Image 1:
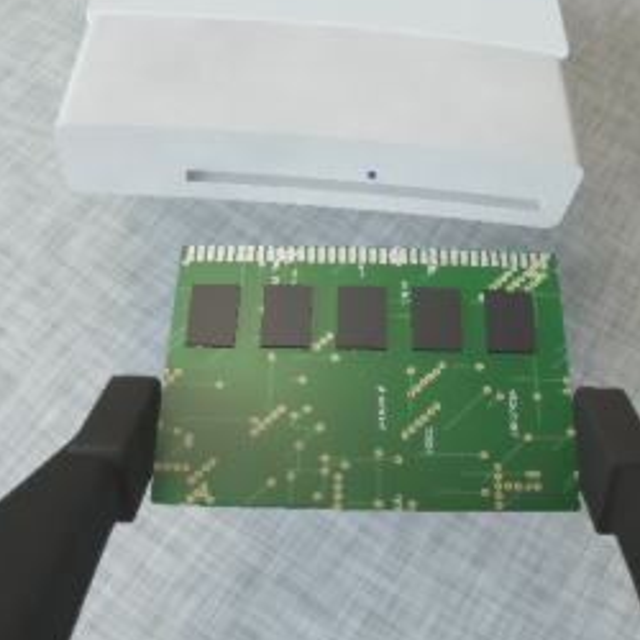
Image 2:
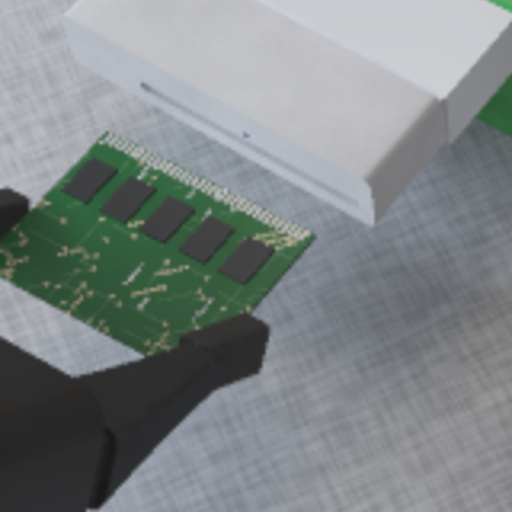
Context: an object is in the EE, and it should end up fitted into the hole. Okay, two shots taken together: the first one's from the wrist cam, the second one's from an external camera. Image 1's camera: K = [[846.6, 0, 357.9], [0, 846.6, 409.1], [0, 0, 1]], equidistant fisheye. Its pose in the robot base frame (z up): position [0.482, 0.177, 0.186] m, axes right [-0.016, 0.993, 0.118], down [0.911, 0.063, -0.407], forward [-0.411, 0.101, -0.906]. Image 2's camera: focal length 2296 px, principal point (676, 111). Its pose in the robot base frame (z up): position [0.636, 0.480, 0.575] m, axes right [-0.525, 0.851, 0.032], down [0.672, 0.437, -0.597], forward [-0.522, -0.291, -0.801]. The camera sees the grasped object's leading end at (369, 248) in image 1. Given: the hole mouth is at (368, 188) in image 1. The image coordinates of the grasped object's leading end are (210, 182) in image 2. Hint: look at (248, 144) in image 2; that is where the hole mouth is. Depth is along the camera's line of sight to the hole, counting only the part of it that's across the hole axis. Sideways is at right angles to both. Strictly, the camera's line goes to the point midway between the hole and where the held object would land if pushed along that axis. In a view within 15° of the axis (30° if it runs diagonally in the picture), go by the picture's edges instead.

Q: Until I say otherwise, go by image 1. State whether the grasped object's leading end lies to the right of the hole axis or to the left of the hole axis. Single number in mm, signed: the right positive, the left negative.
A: +0.3

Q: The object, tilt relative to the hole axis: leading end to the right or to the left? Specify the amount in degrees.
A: 0°

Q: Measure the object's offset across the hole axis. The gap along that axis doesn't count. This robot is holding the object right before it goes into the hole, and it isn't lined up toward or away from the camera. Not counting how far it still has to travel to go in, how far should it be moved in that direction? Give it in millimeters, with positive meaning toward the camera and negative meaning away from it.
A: -1.6 mm

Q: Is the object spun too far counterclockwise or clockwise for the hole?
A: Counterclockwise

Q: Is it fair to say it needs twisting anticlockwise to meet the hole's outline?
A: No

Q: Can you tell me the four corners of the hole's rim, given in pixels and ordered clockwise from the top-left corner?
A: (185, 169), (546, 201), (541, 212), (186, 181)

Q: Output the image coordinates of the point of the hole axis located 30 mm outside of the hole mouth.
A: (367, 309)

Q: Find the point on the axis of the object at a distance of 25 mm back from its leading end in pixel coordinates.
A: (368, 360)

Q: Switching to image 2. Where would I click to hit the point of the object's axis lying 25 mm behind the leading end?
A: (152, 245)

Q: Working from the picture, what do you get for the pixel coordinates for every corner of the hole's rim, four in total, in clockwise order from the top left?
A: (140, 81), (358, 202), (359, 209), (142, 89)

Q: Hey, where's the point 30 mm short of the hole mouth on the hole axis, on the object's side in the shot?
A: (180, 218)

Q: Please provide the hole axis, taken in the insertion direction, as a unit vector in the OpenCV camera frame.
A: [0.52, -0.67, 0.52]

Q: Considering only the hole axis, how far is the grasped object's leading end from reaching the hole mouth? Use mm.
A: 16.7 mm

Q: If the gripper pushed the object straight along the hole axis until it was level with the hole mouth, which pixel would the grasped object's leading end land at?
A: (247, 141)

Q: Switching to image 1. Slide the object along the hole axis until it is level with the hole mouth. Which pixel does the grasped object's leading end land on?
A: (370, 183)
